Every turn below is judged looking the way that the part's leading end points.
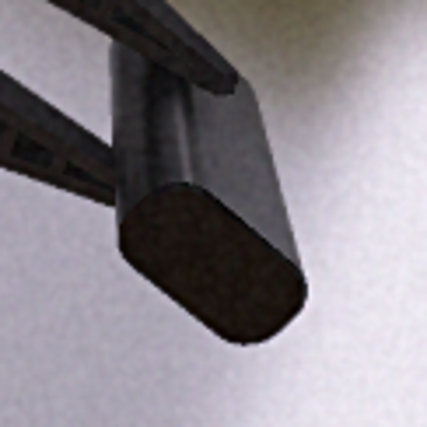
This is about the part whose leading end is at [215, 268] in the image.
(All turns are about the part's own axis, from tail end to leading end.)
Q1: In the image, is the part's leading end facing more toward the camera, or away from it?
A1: toward
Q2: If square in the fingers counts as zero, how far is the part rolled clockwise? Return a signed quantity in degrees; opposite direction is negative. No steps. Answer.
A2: -28
